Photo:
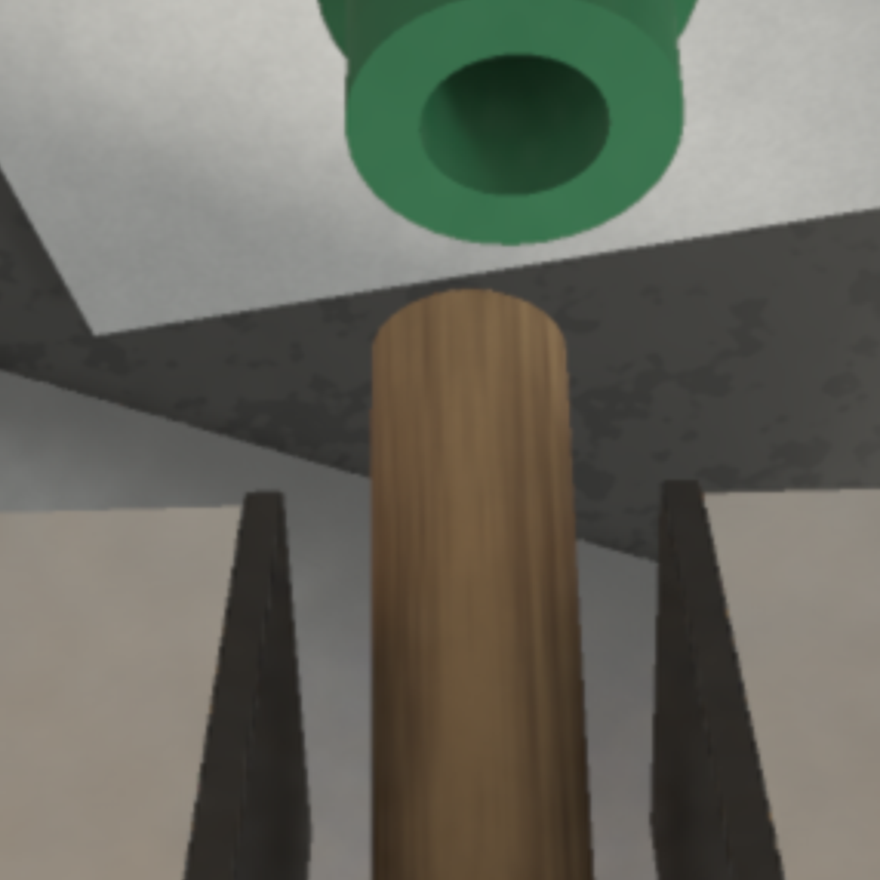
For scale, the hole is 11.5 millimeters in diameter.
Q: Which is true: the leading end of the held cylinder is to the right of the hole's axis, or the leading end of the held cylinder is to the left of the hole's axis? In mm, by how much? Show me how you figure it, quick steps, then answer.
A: Leading end at (468, 348), hole at (514, 127)
Gap along the axis ≈ 16.9 mm
Pushed straight in, it lands at (462, 129)
Its miss has a component of 52.0 px to the left
Scale that way ≈ 16.67 px/mm
Offset = 52.0 / 16.67 = 3.1 mm
Answer: 3.1 mm left

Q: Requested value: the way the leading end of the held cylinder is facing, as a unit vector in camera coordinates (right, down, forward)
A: [-0.02, -0.87, 0.49]

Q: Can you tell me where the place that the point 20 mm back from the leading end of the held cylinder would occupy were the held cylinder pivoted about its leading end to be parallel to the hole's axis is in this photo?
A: (476, 650)
